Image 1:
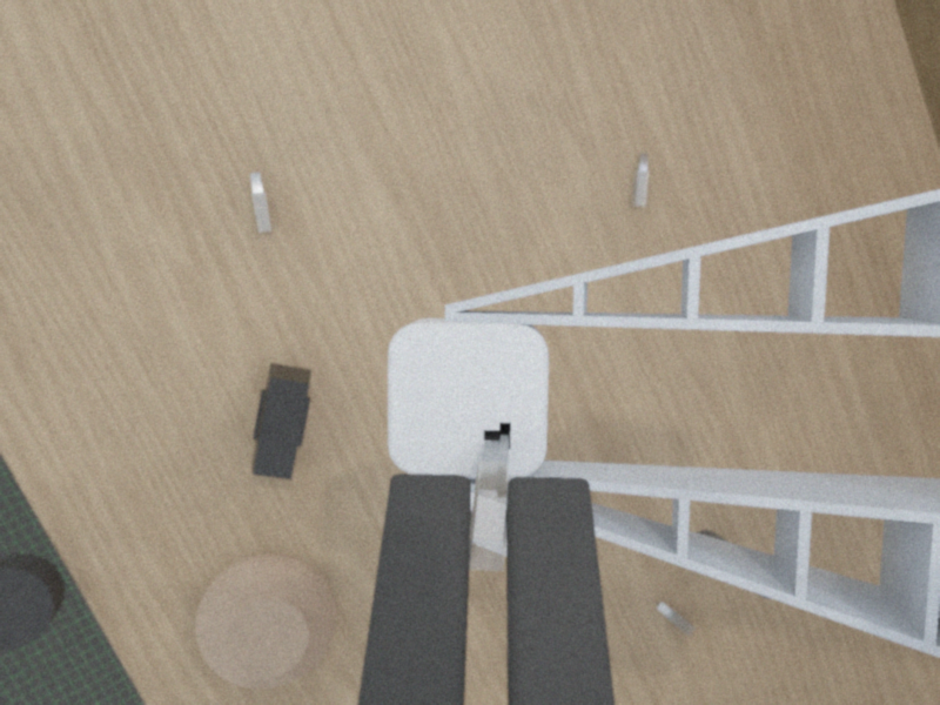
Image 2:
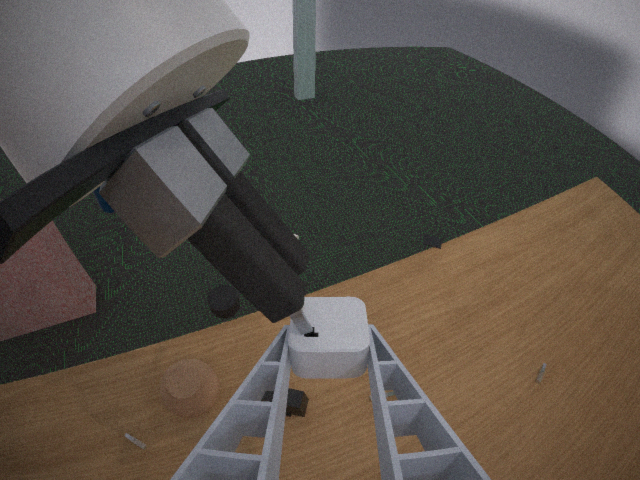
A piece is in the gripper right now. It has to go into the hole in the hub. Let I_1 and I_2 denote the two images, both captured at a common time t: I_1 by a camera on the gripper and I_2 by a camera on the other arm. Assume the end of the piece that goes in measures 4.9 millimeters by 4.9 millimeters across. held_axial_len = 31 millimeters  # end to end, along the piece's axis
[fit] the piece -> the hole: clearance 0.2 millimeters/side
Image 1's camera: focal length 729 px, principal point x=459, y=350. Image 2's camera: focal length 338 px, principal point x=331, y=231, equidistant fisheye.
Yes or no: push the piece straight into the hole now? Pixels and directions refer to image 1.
No. Swing the piece's back end 3° to the right and 22° toward the top of the picture, pivoting on its tip. Shift the piece 1.5 mm toward the top of the picture. Then push it straight in.

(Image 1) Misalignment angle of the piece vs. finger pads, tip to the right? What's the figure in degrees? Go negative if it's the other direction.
3

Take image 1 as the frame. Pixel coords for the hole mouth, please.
x=497, y=435

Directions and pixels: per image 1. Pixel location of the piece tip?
x=496, y=444

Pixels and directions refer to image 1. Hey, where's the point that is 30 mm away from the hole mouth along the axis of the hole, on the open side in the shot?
x=495, y=476

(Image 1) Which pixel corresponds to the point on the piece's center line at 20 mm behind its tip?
x=490, y=510

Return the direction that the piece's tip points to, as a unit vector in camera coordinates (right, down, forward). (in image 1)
[0.10, -0.47, 0.88]

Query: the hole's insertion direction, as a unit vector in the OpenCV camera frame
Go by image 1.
[0.06, -0.11, 0.99]

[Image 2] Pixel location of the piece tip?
x=307, y=329

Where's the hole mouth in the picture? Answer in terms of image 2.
x=311, y=331

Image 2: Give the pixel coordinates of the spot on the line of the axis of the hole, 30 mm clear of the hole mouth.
x=308, y=269

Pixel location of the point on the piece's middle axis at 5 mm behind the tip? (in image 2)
x=301, y=320

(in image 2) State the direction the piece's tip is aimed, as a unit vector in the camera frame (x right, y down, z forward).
[0.37, 0.83, 0.41]

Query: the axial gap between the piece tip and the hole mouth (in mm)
1.4

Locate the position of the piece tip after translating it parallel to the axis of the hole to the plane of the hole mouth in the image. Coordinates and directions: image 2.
x=307, y=331

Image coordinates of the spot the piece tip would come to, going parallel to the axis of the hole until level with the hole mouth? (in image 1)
x=496, y=443

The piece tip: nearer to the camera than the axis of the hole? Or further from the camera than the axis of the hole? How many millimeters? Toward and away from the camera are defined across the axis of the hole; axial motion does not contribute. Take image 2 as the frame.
0.1 mm further
